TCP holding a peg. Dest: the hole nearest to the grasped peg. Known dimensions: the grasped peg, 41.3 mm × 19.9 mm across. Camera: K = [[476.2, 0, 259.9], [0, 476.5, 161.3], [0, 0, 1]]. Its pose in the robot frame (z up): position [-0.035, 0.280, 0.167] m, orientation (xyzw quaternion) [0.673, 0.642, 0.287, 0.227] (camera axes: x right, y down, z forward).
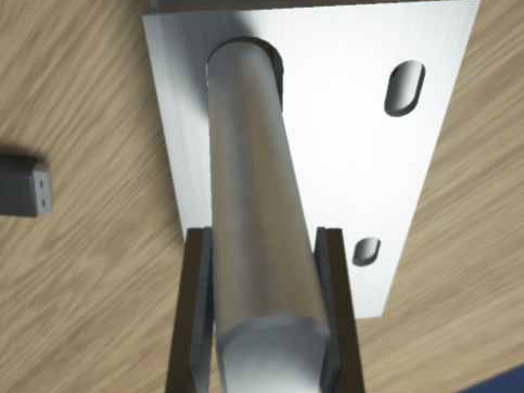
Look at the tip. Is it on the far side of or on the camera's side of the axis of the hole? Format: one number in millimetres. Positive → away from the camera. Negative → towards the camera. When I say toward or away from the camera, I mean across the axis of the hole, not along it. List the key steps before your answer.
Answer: Tip at [240, 97], hole at [246, 100]
Gap along the axis ≈ 0.2 mm
Pushed straight in, it lands at [240, 97]
Its miss has a component of 3.3 px towards the camera
Scale that way ≈ 2.54 px/mm
Offset = 3.3 / 2.54 = 1.3 mm
Answer: -1.3

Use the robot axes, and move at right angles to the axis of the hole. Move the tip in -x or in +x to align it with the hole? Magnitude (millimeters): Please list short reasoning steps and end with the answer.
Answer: Move right ≈ 1.6 mm, along [-0.07, 1.00, 0.00]
Move away from the camera ≈ 1.3 mm, along [1.00, 0.07, 0.00]
x: 1.6 × -0.07 + 1.3 × 1.0 = 1.2 mm
Answer: 1.2 mm +x

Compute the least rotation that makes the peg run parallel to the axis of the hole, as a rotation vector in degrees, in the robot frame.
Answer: [0, 0, 0]

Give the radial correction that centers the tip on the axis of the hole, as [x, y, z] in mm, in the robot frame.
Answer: [1.2, 1.7, 0.0]

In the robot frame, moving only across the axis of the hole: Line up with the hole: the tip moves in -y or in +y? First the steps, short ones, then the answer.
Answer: Move right ≈ 1.6 mm, along [-0.07, 1.00, 0.00]
Move away from the camera ≈ 1.3 mm, along [1.00, 0.07, 0.00]
y: 1.6 × 1.0 + 1.3 × 0.07 = 1.7 mm
Answer: +y

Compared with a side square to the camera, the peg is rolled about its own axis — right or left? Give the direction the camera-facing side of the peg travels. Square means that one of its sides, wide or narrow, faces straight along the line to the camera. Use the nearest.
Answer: Right

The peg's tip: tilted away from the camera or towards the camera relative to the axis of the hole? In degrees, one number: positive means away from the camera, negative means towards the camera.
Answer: 0
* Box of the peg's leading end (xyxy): [211, 43, 267, 143]
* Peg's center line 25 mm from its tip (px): [246, 148]
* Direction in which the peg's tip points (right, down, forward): [-0.10, -0.67, 0.73]
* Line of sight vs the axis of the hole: 35 degrees
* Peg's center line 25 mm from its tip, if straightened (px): [246, 148]
